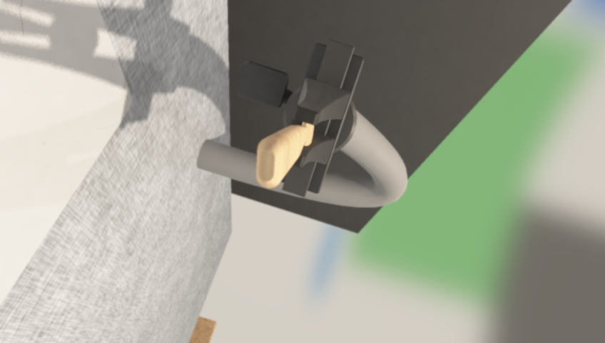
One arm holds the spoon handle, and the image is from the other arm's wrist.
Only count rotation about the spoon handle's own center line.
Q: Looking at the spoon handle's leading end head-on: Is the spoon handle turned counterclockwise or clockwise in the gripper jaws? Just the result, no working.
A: counterclockwise
